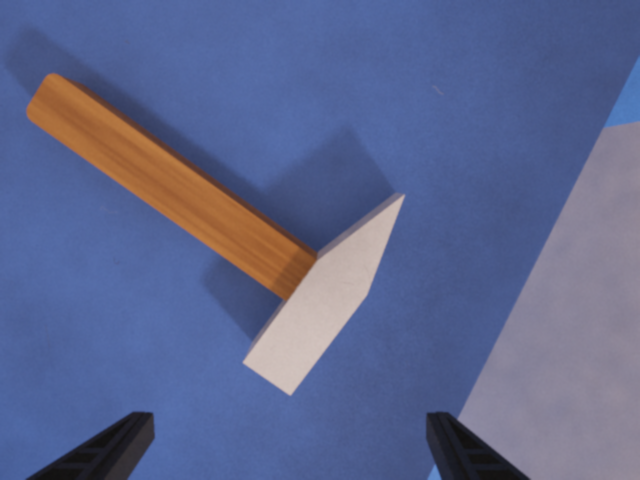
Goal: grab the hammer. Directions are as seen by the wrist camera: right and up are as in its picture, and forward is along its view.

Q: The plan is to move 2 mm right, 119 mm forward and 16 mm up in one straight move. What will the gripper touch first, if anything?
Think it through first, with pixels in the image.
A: Path of the gripper's tip: (289, 424) to (309, 299)
Height above the table: 136 mm to 15 mm
Nothing is in the way.
Answer: Nothing

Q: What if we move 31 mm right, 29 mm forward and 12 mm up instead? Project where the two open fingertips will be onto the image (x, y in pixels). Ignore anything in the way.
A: (286, 349) and (504, 349)
